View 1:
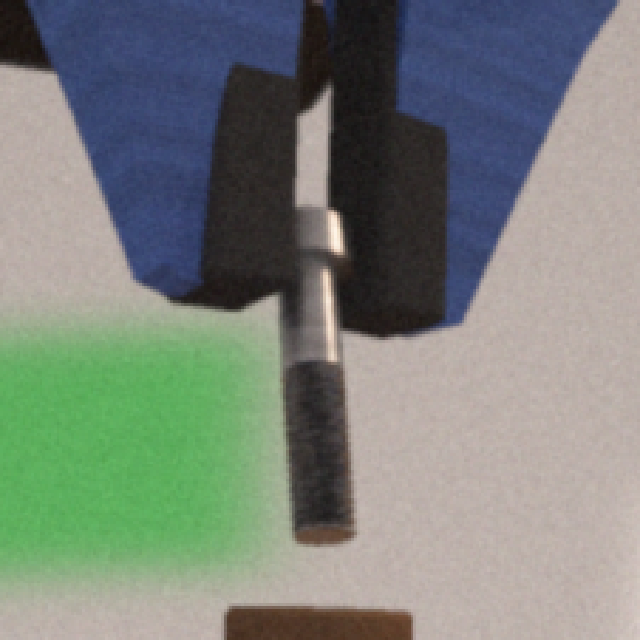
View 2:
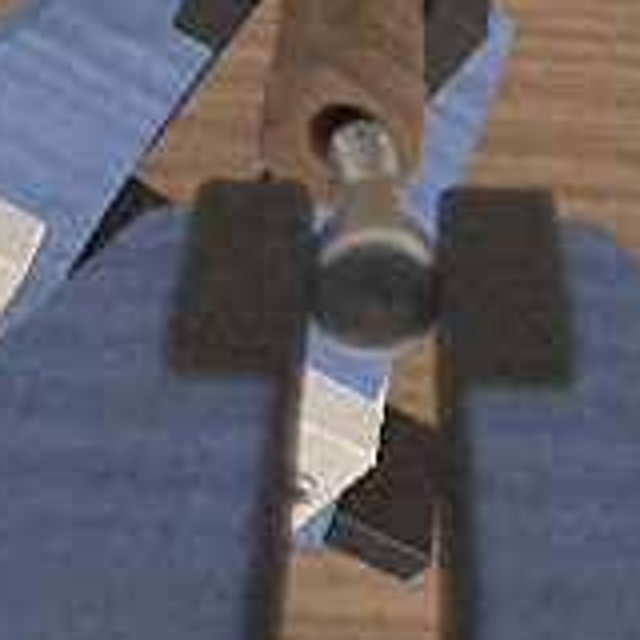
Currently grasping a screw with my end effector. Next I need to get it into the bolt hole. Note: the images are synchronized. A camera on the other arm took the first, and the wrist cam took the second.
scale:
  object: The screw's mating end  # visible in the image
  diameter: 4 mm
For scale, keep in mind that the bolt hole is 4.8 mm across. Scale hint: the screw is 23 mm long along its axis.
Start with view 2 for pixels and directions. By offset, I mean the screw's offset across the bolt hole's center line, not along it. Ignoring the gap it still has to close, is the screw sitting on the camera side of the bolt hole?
Yes
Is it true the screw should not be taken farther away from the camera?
No
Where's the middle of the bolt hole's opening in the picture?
(341, 141)
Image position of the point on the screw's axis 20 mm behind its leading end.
(372, 271)
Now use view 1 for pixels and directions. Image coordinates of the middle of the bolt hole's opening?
(319, 607)
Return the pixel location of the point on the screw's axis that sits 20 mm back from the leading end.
(304, 264)
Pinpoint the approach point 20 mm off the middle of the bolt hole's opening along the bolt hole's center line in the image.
(328, 284)
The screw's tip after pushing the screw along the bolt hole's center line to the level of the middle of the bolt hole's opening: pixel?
(322, 607)
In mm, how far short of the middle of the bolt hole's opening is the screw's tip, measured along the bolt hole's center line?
4.3 mm
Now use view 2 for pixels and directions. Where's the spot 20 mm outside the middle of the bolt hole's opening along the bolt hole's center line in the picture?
(326, 329)
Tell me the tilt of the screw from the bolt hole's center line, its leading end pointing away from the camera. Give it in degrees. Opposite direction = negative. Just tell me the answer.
14
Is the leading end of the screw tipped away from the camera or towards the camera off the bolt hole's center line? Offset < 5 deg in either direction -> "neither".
Away
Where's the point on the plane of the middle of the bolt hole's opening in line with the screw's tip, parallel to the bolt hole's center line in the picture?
(362, 118)
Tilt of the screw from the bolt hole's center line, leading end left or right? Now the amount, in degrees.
Left, 2 deg
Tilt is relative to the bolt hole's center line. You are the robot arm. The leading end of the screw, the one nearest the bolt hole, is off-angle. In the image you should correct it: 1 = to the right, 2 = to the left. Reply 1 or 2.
1
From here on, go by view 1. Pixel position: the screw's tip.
(324, 537)
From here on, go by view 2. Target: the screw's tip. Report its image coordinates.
(360, 152)
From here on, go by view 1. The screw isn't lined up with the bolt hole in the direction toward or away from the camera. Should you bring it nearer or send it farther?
Nearer
